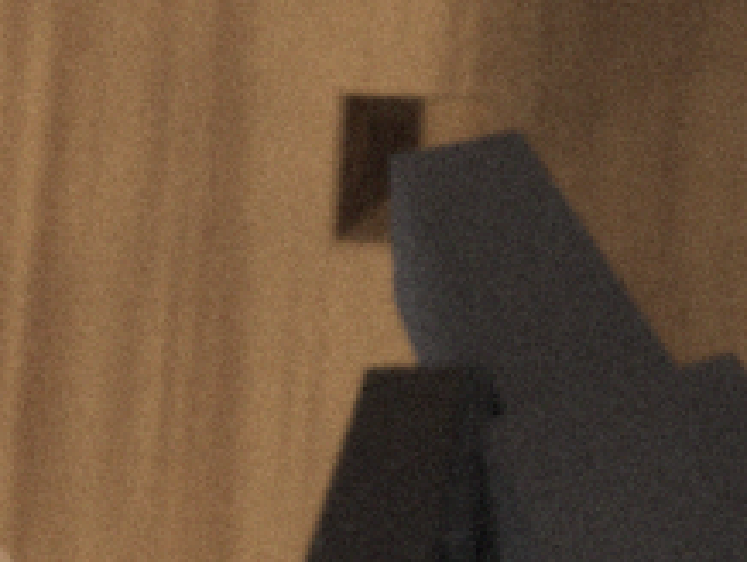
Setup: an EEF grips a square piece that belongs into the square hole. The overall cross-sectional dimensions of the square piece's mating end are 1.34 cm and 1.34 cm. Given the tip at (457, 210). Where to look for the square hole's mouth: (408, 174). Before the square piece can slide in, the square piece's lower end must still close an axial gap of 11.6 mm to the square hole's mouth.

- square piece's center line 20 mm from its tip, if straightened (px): (428, 327)

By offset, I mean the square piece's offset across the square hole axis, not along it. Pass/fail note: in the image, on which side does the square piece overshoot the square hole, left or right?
Right

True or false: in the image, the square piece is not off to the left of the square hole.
True

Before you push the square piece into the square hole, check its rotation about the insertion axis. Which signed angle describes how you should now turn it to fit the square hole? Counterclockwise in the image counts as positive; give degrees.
-5°
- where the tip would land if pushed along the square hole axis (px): (470, 157)
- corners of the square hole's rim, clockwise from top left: (343, 97), (482, 104), (474, 252), (333, 245)
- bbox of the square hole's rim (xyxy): [333, 97, 482, 252]

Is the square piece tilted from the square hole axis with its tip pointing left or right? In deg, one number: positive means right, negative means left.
-21

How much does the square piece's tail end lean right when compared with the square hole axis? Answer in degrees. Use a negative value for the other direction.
21
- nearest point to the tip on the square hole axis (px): (390, 229)

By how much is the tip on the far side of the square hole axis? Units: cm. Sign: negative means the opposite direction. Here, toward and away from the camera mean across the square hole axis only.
-0.4

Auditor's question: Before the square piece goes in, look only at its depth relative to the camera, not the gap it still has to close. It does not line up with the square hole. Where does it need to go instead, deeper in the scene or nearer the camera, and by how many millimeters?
Deeper in the scene, 4 mm
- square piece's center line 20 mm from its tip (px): (514, 324)
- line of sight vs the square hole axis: 25 deg
